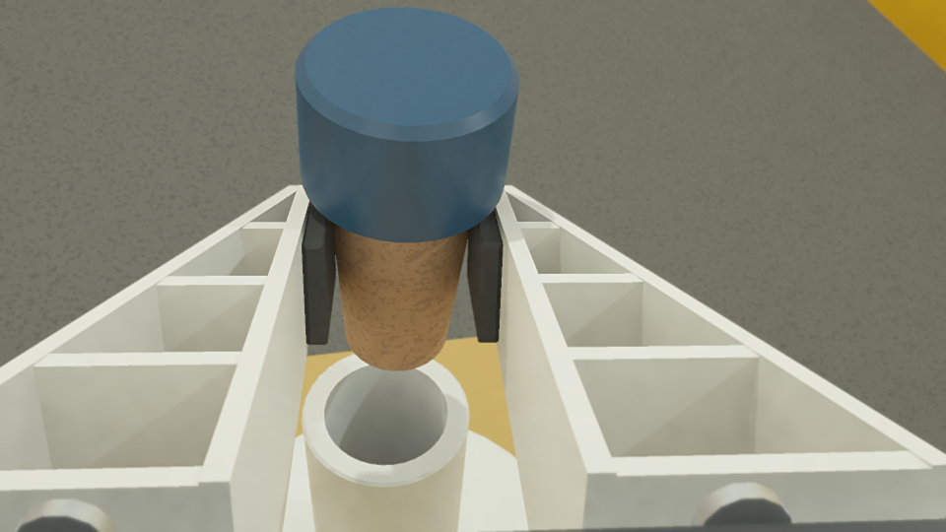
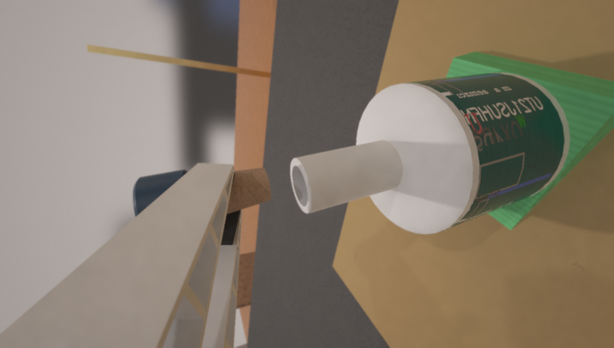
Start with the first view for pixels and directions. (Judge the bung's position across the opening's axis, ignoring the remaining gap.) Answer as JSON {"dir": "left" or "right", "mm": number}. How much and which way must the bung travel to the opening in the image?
{"dir": "left", "mm": 1.3}
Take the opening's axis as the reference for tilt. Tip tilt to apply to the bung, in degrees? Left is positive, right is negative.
-2°
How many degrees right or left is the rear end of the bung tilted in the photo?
2° right.
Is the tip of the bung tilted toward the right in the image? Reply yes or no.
no
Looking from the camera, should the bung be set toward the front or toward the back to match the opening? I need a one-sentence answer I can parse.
It should be set toward the front.
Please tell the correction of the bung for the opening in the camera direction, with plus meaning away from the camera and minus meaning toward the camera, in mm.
-3.9 mm
